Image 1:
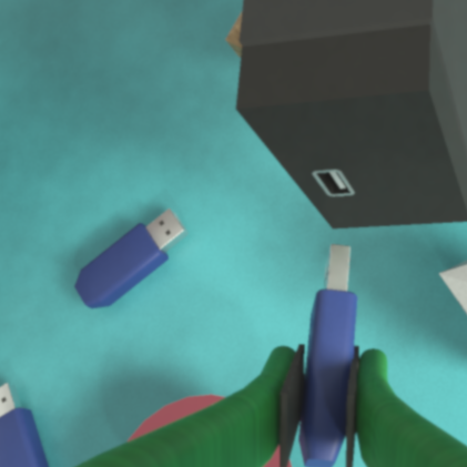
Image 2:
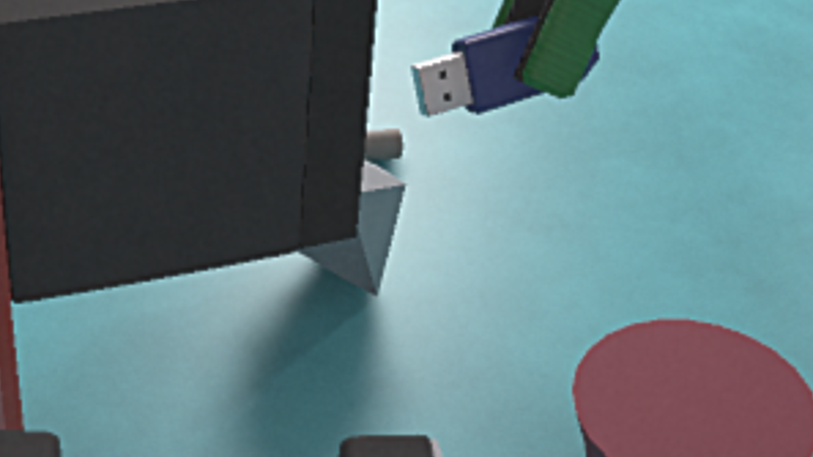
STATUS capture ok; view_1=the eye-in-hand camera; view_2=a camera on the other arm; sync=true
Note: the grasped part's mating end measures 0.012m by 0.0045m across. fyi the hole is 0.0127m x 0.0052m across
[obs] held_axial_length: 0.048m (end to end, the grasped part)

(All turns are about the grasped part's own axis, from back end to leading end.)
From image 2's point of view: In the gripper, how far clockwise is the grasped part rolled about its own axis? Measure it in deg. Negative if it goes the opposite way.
-9
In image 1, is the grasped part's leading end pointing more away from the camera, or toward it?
Away
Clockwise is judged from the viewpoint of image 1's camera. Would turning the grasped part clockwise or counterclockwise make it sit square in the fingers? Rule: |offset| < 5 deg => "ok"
Counterclockwise
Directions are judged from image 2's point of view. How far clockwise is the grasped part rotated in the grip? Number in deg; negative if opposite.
-9
